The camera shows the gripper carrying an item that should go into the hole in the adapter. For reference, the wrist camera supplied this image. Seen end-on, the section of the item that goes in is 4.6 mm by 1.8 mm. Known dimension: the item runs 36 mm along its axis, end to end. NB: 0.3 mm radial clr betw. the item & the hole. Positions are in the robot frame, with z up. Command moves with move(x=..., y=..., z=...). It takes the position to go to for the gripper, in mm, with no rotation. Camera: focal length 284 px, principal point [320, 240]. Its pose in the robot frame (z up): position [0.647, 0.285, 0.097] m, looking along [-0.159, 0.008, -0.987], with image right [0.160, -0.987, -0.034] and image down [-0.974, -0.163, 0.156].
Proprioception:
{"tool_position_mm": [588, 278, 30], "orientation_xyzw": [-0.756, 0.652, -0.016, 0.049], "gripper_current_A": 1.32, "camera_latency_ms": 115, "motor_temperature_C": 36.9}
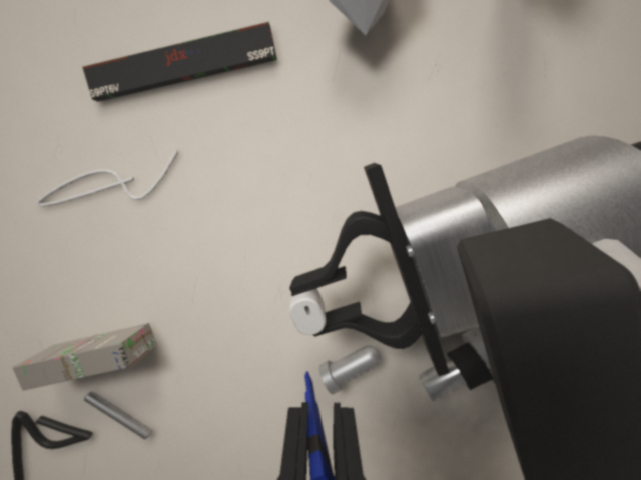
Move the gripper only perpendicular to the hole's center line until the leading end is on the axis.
move(x=587, y=279, z=30)

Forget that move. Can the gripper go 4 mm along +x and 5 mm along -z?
move(x=592, y=278, z=25)
